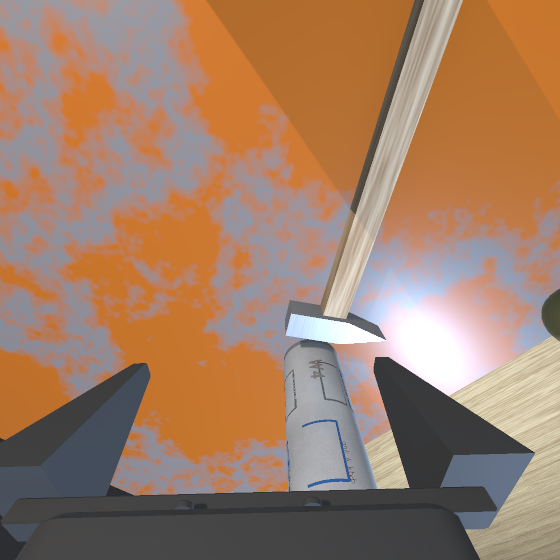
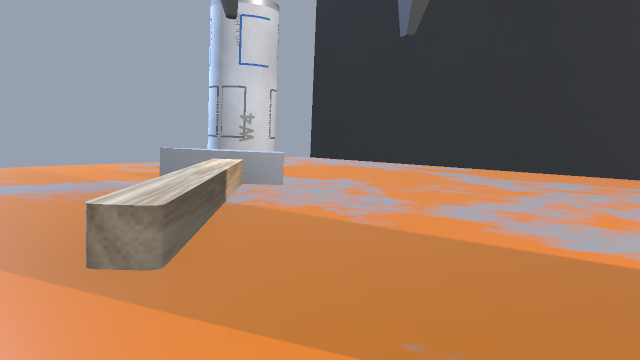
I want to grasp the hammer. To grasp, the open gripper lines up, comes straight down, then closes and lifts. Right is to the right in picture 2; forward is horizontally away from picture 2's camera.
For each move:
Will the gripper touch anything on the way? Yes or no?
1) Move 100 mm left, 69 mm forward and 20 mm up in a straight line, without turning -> Yes
